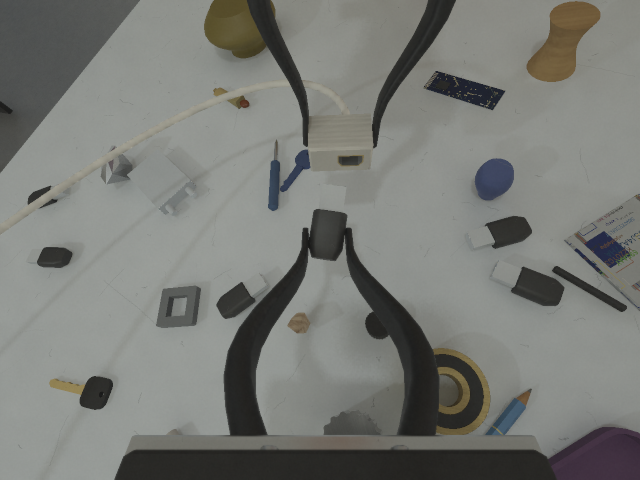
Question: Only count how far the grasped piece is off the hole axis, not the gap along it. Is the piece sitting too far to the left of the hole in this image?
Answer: Yes

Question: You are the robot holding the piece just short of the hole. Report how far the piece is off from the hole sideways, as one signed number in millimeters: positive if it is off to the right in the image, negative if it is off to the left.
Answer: -9.4 mm

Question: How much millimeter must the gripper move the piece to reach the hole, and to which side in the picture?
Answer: 9.4 mm to the right

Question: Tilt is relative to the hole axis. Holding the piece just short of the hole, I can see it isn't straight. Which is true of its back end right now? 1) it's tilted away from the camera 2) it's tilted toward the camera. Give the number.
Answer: 1

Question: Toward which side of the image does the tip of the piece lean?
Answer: Right

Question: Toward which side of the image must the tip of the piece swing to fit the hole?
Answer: Left

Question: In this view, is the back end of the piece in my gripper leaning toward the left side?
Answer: Yes
